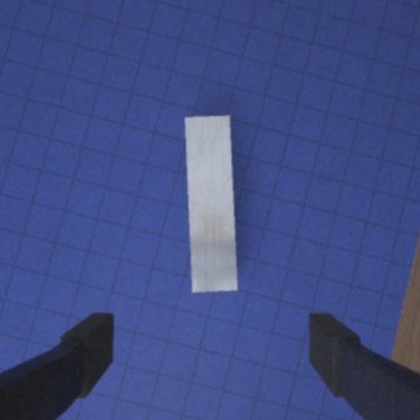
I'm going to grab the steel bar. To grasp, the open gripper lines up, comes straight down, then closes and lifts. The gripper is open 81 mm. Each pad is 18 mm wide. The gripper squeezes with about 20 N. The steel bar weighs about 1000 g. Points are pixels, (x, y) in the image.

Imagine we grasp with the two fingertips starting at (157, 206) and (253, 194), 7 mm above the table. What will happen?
It's held firmly, and lifts cleanly.
